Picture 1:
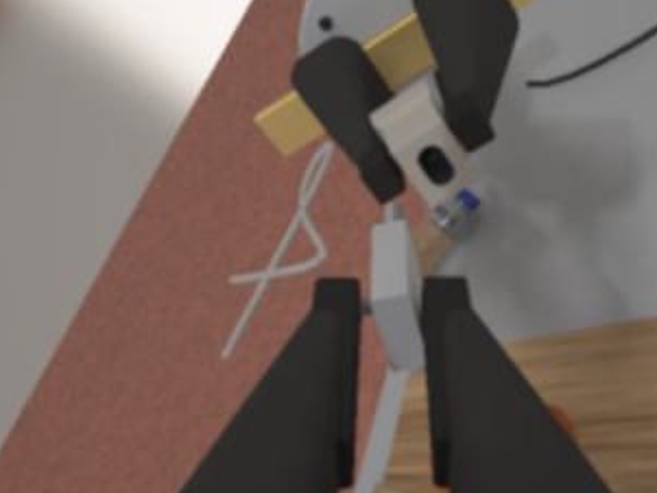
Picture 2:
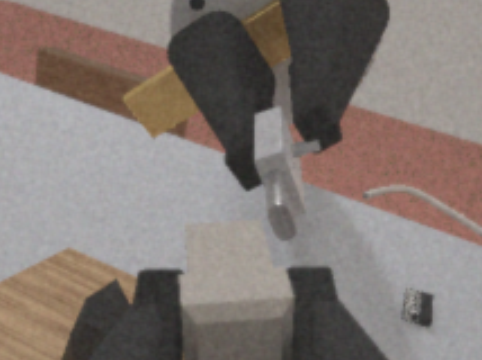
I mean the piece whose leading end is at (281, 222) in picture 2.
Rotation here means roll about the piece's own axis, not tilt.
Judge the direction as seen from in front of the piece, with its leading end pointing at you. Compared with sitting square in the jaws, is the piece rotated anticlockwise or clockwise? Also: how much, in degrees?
Clockwise, 12.8°
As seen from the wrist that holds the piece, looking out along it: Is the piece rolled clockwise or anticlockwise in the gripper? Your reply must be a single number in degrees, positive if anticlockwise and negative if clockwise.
+12.8
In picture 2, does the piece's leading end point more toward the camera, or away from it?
Toward
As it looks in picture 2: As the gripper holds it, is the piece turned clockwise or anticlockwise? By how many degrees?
Clockwise, 12.8°
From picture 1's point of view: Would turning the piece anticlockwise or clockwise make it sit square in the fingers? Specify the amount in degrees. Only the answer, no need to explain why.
Clockwise, 12.8°
